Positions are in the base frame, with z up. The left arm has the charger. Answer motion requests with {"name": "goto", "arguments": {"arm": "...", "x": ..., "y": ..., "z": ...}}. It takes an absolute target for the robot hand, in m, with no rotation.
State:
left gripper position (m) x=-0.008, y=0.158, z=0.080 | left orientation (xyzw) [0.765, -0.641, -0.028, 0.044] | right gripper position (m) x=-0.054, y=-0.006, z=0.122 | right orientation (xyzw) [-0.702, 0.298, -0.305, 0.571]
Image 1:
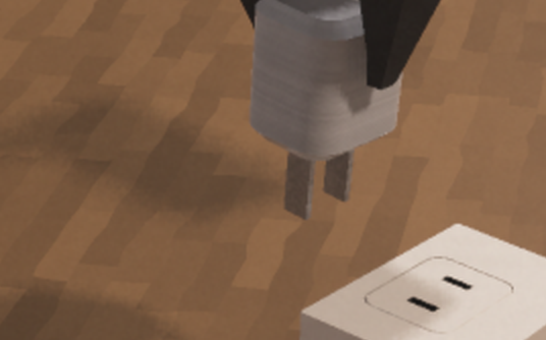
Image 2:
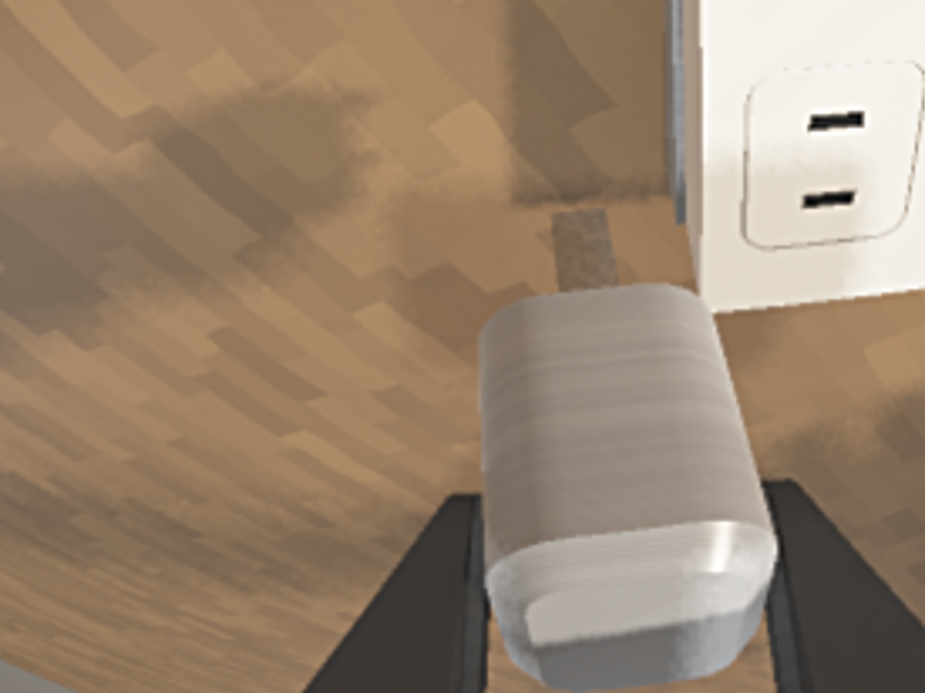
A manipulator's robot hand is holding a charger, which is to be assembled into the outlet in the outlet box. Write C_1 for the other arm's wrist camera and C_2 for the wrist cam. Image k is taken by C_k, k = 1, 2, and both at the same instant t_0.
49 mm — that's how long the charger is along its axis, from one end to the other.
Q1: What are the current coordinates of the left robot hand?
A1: x=-0.008, y=0.158, z=0.080

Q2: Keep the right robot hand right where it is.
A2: {"name": "goto", "arguments": {"arm": "right", "x": -0.054, "y": -0.006, "z": 0.122}}
